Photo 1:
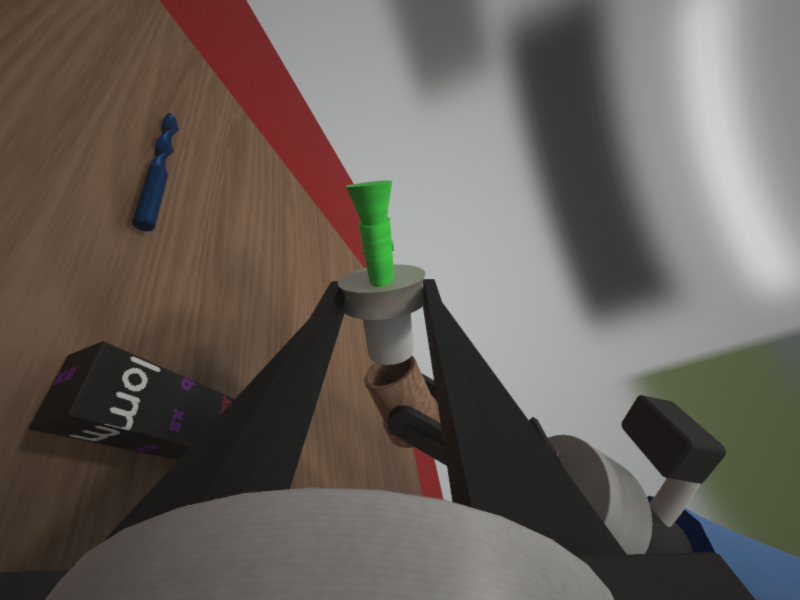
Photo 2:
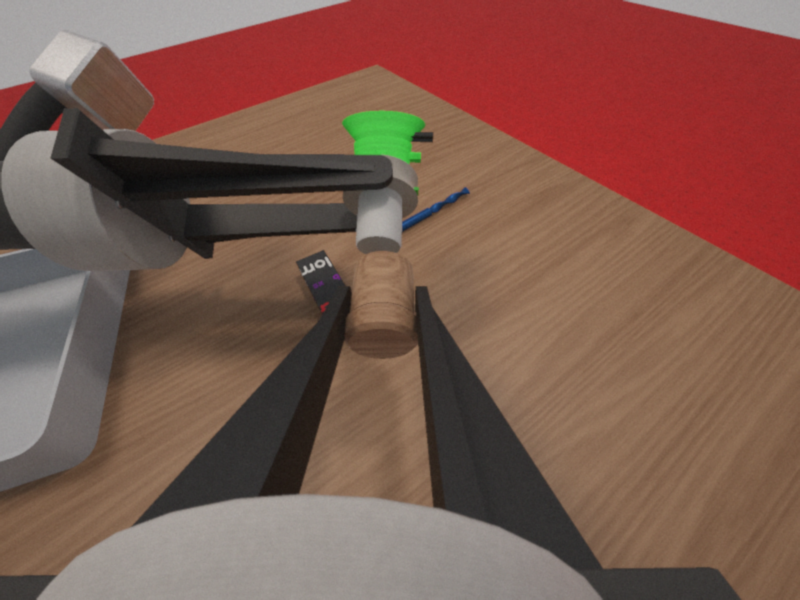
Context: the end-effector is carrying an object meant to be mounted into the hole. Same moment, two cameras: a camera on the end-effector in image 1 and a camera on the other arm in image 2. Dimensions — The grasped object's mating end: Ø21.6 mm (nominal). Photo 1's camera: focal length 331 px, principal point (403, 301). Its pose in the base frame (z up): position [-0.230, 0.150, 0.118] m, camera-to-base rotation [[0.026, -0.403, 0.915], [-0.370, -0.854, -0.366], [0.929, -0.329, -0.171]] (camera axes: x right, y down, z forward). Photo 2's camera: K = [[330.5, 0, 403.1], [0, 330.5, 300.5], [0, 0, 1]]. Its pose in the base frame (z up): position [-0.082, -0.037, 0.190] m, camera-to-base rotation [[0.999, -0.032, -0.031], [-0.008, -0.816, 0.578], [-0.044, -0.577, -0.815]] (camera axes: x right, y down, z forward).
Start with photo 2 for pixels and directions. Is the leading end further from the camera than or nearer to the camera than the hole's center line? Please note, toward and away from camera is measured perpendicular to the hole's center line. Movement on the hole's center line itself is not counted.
nearer
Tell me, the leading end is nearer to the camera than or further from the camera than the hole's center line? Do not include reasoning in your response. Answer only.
nearer
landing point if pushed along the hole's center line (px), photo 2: (377, 263)
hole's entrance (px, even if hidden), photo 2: (383, 270)
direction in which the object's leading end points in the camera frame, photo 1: [0.10, 0.92, 0.37]
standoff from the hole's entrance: 10.1 mm
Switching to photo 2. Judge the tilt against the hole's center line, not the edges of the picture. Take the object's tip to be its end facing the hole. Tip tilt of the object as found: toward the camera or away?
As found, the tip is tilted 15.2° away from the camera.
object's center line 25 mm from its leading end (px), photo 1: (385, 303)
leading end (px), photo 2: (378, 247)
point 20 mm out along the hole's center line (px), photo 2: (384, 239)
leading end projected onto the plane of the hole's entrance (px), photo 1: (399, 369)
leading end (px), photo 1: (391, 352)
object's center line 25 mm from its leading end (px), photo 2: (380, 202)
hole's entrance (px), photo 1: (389, 369)
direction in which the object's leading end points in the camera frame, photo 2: [-0.01, 0.94, -0.33]
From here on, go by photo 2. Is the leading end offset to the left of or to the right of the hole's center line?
left
